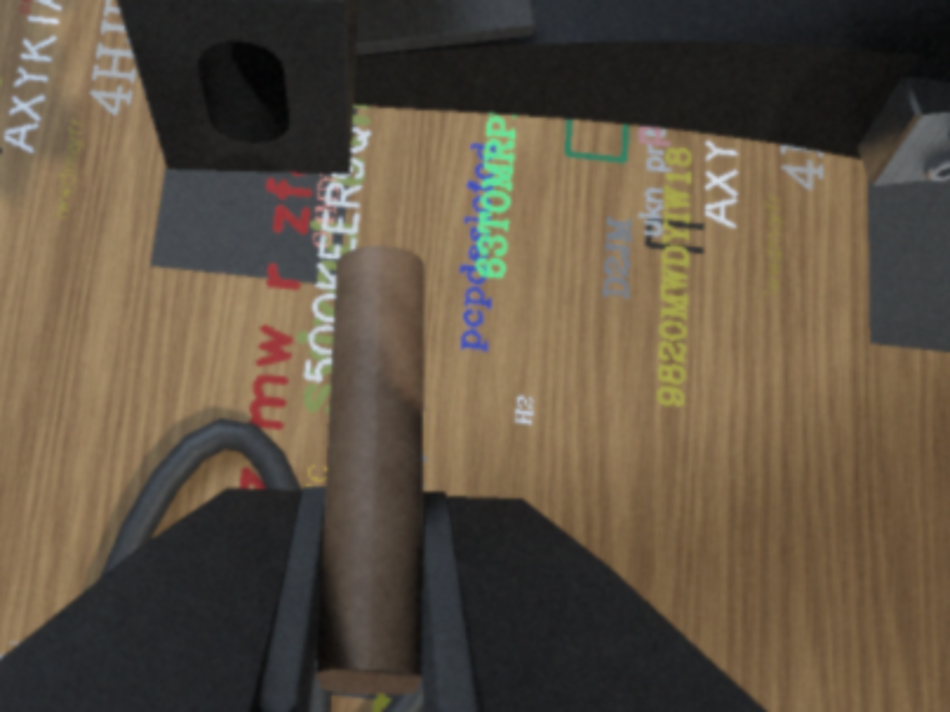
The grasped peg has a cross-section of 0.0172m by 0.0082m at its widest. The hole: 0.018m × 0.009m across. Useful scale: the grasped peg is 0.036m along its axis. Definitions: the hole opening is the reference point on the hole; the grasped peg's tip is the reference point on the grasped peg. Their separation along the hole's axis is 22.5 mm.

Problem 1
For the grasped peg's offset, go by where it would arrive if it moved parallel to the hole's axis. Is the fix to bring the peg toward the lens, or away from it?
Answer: Away from the lens, 1 mm.

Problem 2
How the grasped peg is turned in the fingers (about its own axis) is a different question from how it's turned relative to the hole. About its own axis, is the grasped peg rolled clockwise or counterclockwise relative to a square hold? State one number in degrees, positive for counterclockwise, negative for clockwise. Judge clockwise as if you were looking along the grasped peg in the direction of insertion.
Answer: 0

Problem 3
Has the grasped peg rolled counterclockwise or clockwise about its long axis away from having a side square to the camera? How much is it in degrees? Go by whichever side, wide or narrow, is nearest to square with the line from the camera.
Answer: 0°

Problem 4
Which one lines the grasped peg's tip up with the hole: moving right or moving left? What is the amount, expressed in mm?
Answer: 15 mm left

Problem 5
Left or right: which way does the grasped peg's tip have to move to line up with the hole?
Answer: left

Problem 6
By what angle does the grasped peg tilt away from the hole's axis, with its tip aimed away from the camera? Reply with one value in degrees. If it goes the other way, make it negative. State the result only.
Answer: 0

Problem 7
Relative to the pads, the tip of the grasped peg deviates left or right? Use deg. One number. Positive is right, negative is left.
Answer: 0

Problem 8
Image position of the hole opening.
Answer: [245, 95]

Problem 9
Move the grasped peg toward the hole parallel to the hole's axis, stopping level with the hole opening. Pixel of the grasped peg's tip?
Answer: [385, 98]
